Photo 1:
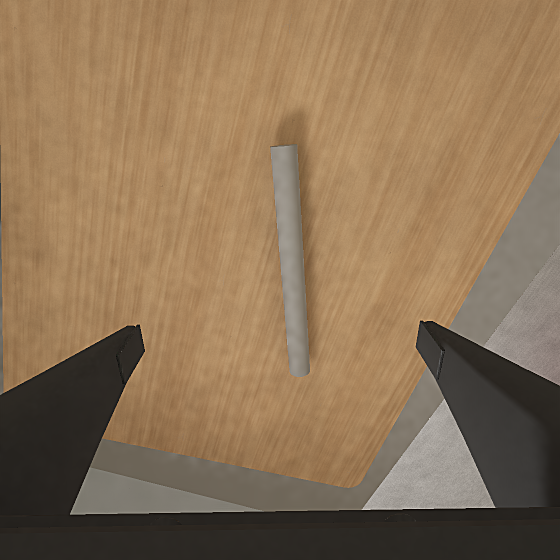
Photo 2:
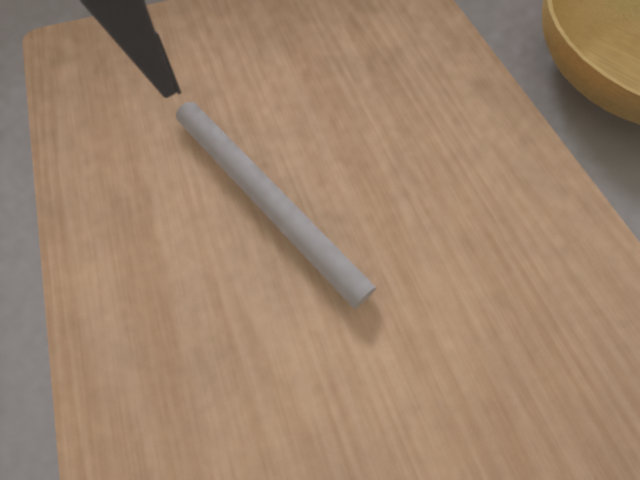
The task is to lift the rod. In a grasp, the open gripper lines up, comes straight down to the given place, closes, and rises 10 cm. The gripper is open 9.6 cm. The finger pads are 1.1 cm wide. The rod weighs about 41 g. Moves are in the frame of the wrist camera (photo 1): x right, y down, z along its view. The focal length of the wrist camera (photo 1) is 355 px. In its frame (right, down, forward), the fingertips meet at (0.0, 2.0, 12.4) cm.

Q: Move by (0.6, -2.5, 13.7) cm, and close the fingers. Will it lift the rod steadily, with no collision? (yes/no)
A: no

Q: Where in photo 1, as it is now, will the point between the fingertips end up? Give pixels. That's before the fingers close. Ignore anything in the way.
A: (288, 272)

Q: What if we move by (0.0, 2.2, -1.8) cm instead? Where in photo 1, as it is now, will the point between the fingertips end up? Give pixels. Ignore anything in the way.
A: (280, 420)

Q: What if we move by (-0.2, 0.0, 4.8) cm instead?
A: (275, 320)

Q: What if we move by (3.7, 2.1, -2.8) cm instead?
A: (417, 431)

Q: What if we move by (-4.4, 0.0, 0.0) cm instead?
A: (154, 335)
